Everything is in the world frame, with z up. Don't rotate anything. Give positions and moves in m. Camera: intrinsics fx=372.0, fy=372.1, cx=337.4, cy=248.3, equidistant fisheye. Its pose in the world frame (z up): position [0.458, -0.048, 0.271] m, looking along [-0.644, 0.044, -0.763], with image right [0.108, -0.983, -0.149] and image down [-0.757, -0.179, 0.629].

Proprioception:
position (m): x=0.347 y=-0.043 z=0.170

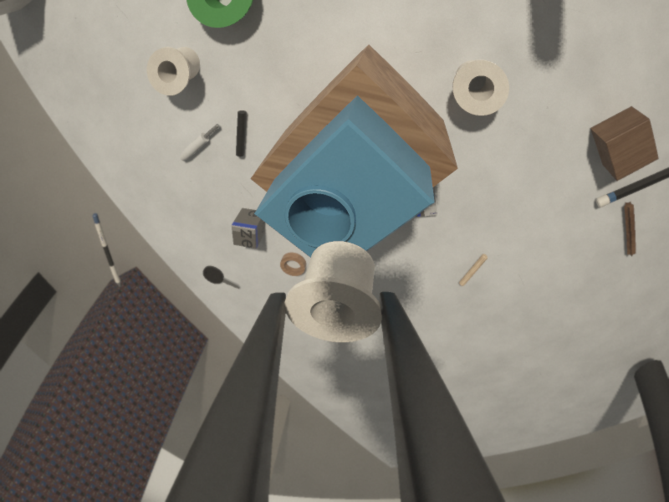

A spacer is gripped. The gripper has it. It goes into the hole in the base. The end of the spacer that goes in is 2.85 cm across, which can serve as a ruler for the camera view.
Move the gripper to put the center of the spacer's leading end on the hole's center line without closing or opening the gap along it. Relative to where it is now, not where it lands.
x=0.004 y=0.015 z=0.000
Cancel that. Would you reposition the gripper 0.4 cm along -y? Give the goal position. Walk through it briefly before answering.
Now at x=0.347 y=-0.043 z=0.170
Move by x=0.000 y=-0.004 z=0.000
x: 0.347 + 0.000 = 0.347
y: -0.043 - 0.004 = -0.047
z: 0.170 + 0.000 = 0.170
Answer: x=0.347 y=-0.047 z=0.170
